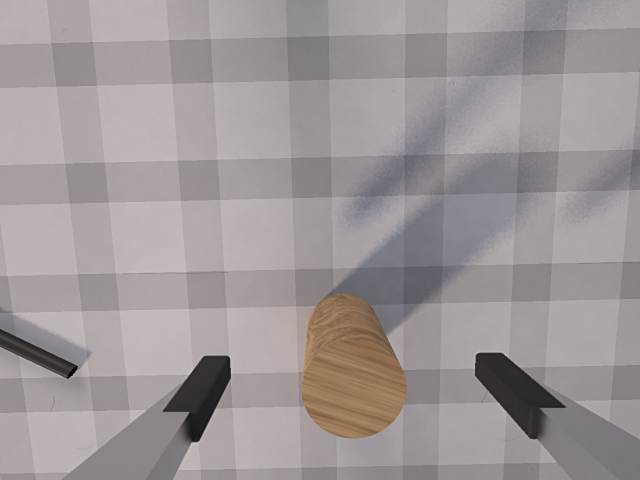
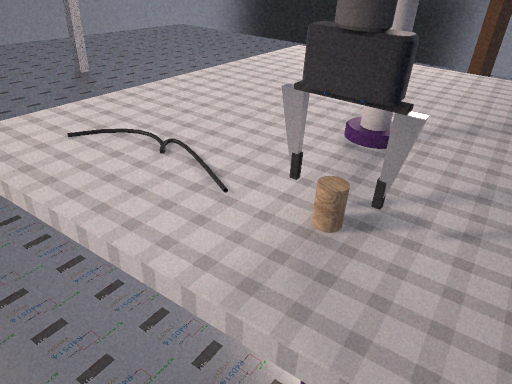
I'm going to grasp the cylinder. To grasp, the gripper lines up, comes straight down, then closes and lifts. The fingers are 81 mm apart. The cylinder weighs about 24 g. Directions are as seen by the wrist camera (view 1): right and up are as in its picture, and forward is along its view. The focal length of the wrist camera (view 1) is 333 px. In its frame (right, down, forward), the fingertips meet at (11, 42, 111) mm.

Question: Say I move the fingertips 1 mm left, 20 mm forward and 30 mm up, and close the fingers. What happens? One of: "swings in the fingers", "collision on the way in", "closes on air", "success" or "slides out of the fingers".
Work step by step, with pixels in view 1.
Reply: Open fingertips: (243, 271) and (449, 269)
Their height above the table: 15 mm
Way in: clear.
Between the pads: nothing. They close 11 mm to the side of it.
Answer: closes on air

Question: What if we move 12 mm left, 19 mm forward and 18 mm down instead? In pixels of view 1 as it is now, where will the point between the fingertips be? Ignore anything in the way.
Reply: (317, 392)

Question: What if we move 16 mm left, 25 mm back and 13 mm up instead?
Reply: (298, 350)

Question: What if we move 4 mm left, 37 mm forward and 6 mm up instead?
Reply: (334, 321)
